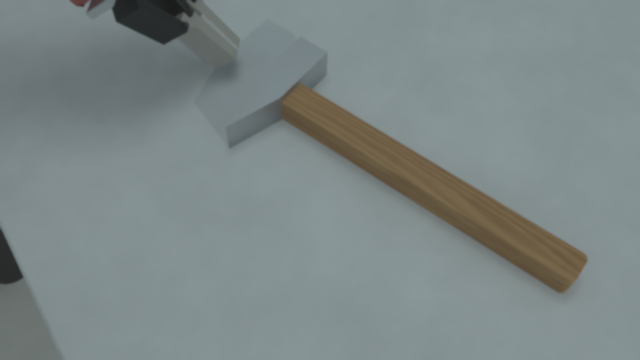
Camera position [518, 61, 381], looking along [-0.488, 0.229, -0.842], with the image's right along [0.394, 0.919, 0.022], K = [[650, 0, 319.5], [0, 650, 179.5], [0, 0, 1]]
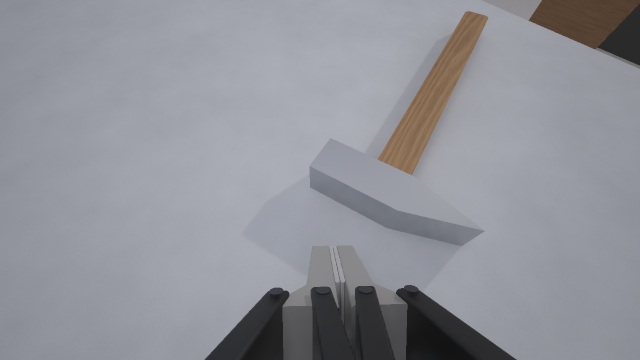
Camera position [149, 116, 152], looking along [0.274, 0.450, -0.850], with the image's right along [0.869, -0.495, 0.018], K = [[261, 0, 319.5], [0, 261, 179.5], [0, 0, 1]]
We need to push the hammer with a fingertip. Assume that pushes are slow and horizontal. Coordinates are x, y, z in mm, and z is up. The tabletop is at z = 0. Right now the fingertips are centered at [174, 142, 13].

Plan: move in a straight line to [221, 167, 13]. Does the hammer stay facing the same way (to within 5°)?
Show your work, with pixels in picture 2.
The push goes from [332, 265] to [377, 190].
In picture 2, it goes mostly up.
The center of mass is at [386, 172].
The push's line passes through the center of mass.
Pushing up, through the center of mass, slides it with almost no turn.
Answer: Yes.
